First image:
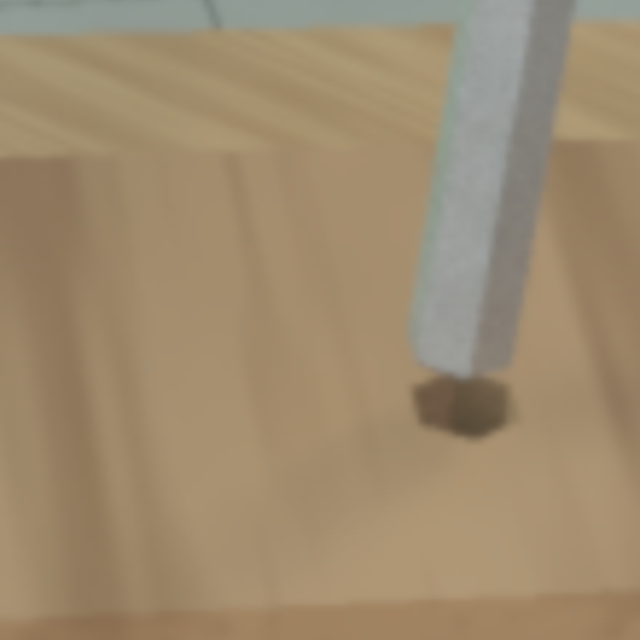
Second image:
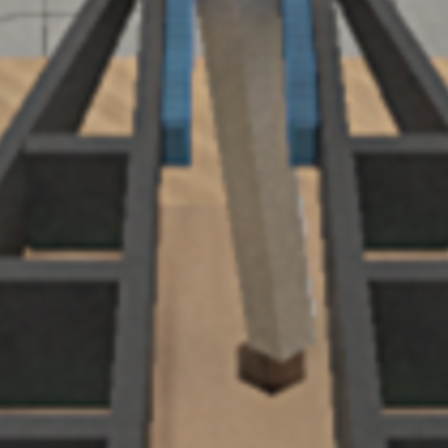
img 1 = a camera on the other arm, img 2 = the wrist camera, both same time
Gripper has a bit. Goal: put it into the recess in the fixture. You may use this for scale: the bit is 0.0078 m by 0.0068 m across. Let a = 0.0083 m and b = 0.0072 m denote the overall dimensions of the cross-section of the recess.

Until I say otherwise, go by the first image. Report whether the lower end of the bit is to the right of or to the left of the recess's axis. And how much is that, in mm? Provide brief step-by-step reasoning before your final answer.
Bottom at (457, 355), recess at (465, 404)
Gap along the axis ≈ 4.8 mm
Pushed straight in, it lands at (452, 410)
Its miss has a component of 12.2 px left
Scale that way ≈ 14.19 px/mm
Offset = 12.2 / 14.19 = 0.9 mm
So: 0.9 mm left
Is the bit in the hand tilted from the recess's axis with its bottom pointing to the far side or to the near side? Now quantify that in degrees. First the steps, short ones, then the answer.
If it were straight, the bit would be seen about 54° from end-on
It's seen about 61° from end-on
Its top leans 61 - 54 = 7° to the far side, so its bottom points to the near side
So: 7° to the near side
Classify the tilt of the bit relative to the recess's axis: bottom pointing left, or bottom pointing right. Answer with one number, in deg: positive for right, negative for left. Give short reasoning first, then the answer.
Bottom at (457, 355)
20 mm back along its center line: (501, 95)
If it were straight, that would be at (480, 113)
The difference has a component of 19.2 px right
At about 14.96 px/mm, that's 19.2 / 14.96 = 1.3 mm
Its top leans asin(1.3 / 20) = 4° that way, so its bottom points left
So: -4
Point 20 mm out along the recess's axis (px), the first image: (488, 167)
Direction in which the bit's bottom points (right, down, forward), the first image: [-0.14, 0.80, 0.58]
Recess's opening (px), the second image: (271, 362)
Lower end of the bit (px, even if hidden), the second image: (281, 329)
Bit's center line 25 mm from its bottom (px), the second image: (263, 188)
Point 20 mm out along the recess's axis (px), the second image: (274, 235)
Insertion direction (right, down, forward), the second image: [0.00, 0.80, 0.59]
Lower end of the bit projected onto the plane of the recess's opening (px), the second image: (280, 357)
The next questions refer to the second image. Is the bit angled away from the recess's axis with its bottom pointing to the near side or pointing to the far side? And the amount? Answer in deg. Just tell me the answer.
7° to the far side
